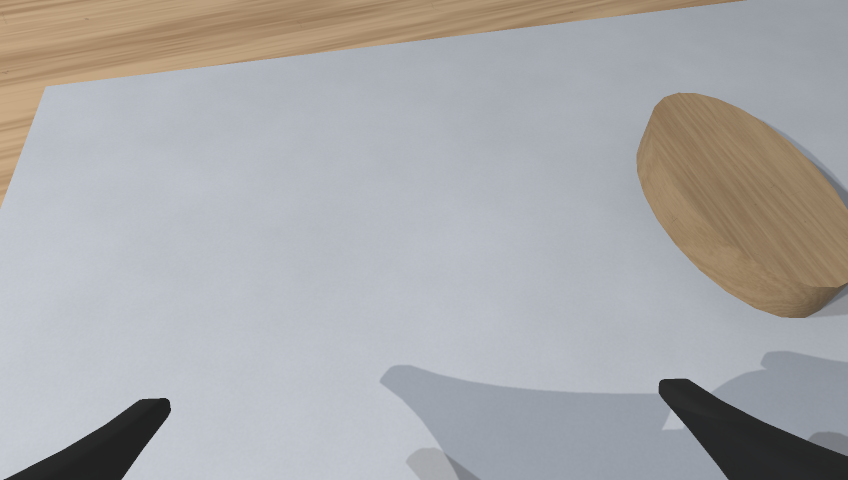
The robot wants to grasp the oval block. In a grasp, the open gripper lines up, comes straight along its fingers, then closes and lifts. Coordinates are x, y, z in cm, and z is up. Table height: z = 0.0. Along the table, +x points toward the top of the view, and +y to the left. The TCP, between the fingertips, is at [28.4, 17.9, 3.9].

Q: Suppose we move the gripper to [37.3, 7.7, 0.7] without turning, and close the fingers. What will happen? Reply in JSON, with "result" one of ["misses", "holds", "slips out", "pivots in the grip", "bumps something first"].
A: {"result": "holds"}
